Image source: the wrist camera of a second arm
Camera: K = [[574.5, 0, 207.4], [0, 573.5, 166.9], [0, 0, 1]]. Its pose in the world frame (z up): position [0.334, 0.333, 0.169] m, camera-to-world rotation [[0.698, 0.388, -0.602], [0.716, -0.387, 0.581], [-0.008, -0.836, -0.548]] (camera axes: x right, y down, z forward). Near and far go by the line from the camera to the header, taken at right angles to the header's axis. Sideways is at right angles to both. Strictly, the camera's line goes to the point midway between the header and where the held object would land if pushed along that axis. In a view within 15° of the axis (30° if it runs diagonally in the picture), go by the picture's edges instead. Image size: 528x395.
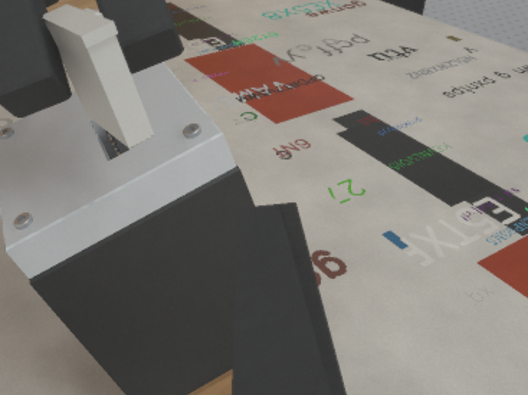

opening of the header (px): (108, 134)
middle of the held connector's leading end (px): (118, 125)
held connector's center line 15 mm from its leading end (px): (87, 51)
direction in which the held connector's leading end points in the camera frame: [0.27, 0.80, 0.53]
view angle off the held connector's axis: 65°
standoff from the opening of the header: 20.4 mm
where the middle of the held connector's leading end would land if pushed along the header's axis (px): (160, 201)
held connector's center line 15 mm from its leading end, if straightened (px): (81, 57)

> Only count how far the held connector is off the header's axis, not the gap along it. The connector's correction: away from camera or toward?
Away from the camera.

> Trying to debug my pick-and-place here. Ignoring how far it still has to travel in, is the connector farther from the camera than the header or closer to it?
Closer

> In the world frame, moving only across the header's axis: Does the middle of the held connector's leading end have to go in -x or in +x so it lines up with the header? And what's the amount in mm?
31.7 mm -x

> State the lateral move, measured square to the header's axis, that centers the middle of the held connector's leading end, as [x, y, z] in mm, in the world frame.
[-31.7, 9.9, -1.2]

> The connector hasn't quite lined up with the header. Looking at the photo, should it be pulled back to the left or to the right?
It should be pulled back to the left.

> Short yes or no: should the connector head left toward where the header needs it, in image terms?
Yes

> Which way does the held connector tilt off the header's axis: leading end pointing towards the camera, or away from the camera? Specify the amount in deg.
5° towards

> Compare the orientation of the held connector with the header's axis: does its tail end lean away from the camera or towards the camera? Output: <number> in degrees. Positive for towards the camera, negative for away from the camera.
-5

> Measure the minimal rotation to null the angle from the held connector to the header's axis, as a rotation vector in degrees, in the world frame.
[7, 3, 2]

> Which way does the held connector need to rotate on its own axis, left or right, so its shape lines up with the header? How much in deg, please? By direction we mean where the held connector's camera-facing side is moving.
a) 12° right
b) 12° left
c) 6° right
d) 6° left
b

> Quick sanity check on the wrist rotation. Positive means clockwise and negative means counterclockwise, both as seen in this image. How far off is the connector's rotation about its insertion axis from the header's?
-12°

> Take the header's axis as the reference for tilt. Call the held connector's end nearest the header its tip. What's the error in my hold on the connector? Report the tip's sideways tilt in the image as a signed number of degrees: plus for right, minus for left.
-5°

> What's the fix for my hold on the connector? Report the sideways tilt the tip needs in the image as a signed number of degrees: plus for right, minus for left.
5°

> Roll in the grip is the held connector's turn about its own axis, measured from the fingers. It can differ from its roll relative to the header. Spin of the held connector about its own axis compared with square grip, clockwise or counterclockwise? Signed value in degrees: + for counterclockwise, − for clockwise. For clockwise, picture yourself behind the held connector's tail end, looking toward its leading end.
23
